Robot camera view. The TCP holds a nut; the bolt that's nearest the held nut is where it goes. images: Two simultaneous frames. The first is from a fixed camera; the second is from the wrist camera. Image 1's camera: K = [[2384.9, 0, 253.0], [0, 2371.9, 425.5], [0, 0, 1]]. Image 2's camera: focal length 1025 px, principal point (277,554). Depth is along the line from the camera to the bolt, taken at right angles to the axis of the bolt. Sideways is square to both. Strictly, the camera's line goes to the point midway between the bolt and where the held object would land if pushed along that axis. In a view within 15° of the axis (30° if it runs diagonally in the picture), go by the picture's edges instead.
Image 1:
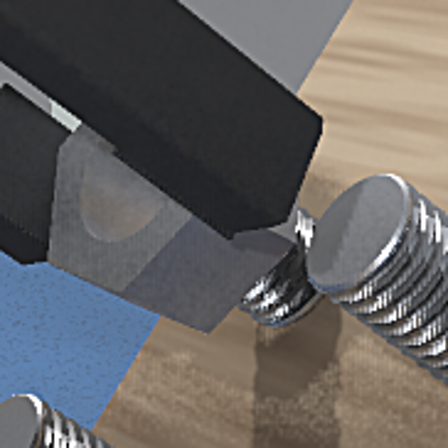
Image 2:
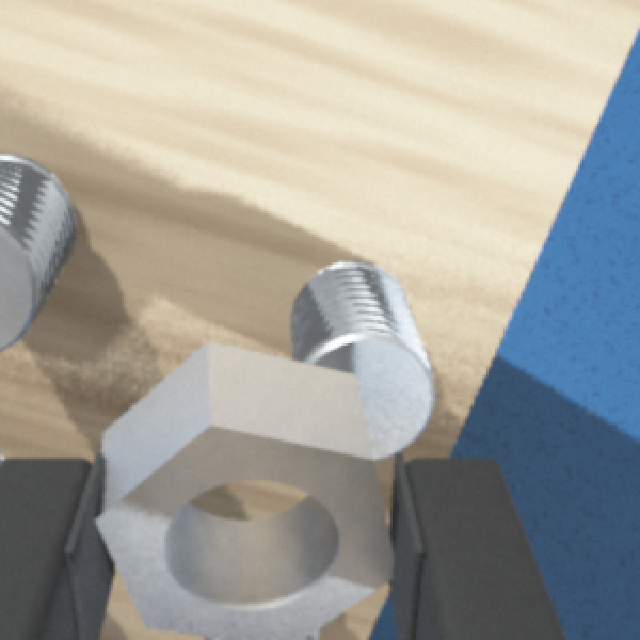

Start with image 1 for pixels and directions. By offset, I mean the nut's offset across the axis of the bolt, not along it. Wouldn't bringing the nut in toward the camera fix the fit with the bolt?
Yes
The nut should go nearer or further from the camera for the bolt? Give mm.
Nearer, 12.6 mm.
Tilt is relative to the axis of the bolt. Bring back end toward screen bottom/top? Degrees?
Toward screen top, 7°
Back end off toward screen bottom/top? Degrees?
Toward screen bottom, 7°
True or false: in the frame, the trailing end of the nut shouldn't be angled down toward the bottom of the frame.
True
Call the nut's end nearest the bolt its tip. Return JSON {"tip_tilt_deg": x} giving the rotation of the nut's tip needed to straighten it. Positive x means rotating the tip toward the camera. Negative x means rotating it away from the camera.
{"tip_tilt_deg": 8}
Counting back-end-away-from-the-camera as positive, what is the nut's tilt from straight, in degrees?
-8 degrees
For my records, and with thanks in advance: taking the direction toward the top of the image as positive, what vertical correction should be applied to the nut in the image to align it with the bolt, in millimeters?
+10.2 mm
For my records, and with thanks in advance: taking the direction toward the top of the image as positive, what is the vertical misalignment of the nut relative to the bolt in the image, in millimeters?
-10.2 mm
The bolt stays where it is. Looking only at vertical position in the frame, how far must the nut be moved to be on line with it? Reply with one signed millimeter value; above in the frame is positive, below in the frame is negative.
+10.2 mm
